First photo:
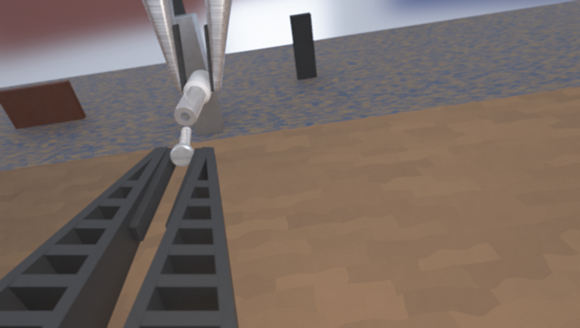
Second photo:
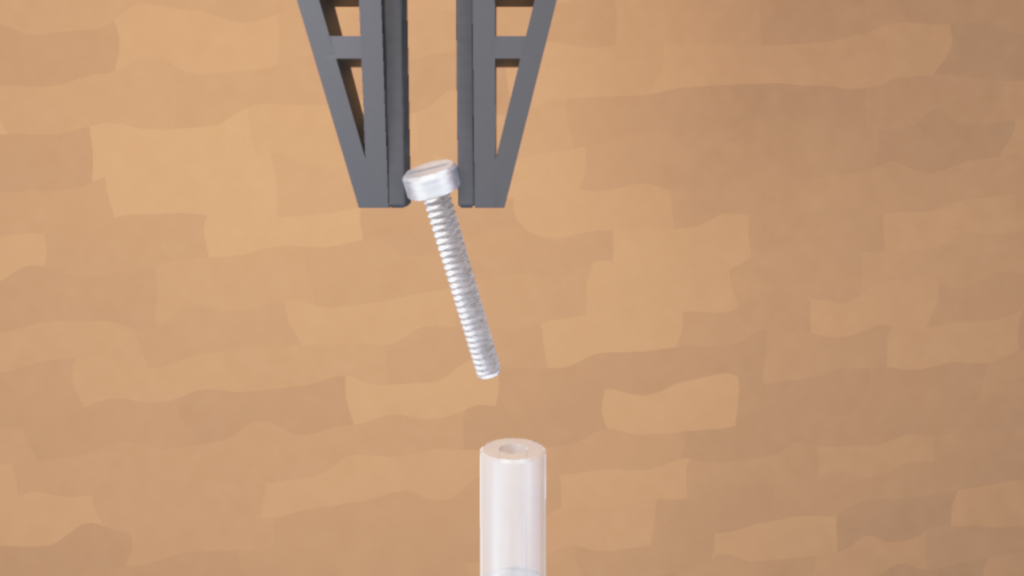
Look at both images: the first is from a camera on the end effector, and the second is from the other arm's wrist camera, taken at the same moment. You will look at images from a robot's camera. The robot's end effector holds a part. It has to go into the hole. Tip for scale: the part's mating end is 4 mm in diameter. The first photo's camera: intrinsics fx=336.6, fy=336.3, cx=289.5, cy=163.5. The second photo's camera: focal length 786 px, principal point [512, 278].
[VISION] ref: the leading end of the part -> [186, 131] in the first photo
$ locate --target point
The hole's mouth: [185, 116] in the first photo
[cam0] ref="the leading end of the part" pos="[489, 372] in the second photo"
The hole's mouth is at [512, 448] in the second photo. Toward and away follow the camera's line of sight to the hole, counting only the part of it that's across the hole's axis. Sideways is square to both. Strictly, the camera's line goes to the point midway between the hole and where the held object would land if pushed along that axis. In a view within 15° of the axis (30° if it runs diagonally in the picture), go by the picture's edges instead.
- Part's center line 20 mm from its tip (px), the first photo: [184, 145]
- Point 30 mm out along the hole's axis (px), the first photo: [165, 156]
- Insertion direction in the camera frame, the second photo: [0.00, 0.99, 0.14]
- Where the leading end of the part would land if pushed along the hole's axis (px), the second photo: [489, 448]
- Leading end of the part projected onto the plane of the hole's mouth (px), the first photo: [193, 116]

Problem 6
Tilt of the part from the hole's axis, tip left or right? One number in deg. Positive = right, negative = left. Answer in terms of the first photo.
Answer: -3

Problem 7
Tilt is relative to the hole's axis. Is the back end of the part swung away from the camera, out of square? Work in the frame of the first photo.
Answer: No

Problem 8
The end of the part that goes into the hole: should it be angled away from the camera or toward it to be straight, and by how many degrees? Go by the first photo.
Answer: Toward the camera, 21°

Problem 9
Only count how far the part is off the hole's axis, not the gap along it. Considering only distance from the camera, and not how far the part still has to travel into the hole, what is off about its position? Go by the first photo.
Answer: It is too close to the camera

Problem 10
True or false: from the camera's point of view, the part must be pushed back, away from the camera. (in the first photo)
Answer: True
